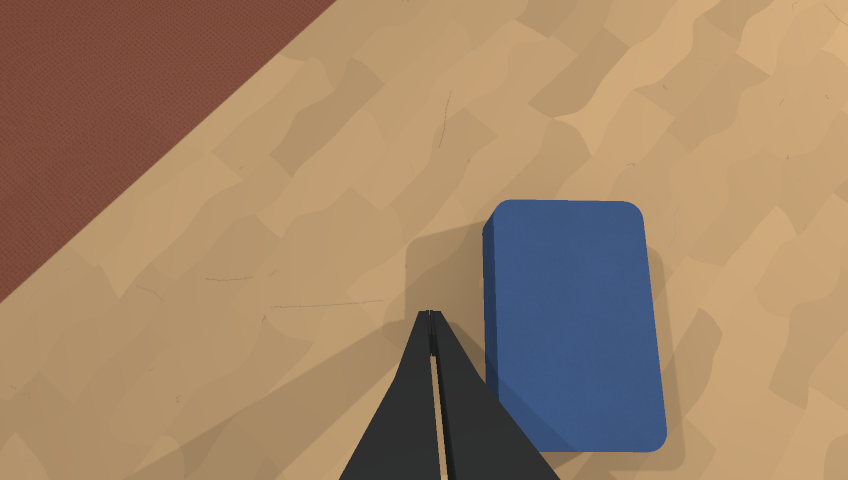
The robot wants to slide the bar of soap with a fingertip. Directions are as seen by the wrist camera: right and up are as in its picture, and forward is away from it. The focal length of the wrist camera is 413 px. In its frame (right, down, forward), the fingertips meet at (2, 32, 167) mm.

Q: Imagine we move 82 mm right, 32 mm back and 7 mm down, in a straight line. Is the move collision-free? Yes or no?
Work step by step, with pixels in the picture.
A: Path of the gripper's tip: (429, 320) to (683, 361)
Height above the table: 6 mm to 38 mm
After 18 mm, a finger hits the bar of soap at (498, 364).
Answer: No

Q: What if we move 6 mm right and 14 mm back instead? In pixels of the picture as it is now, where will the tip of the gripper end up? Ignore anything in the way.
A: (445, 327)

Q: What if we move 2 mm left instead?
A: (425, 320)

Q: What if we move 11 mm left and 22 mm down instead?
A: (403, 375)

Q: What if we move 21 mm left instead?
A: (376, 321)
